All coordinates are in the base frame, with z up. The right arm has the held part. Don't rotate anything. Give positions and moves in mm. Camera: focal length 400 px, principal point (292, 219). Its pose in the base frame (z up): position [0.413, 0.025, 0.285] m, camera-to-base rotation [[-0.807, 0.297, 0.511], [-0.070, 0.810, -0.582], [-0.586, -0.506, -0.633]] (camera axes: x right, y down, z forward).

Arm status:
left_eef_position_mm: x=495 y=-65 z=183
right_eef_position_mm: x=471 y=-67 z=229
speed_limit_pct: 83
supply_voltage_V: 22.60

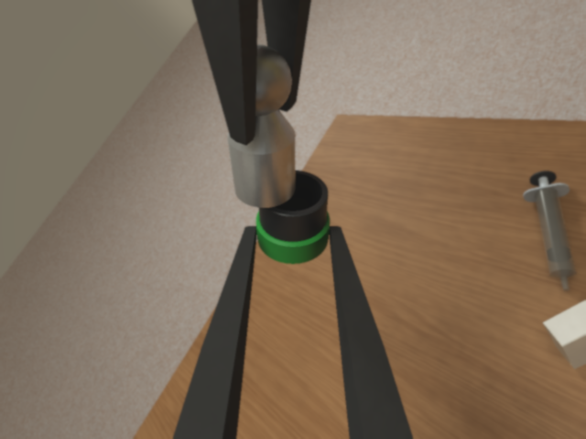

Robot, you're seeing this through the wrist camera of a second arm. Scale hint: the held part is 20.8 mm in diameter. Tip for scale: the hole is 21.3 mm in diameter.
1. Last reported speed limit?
83%
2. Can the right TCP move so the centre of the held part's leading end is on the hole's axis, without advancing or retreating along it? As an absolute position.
x=464 y=-72 z=223
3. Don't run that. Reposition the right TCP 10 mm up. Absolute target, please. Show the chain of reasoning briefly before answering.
Now at x=471 y=-67 z=229
Move by x=0 y=0 z=10
x: 471 + 0 = 471
y: -67 + 0 = -67
z: 229 + 10 = 239
=> x=471 y=-67 z=239
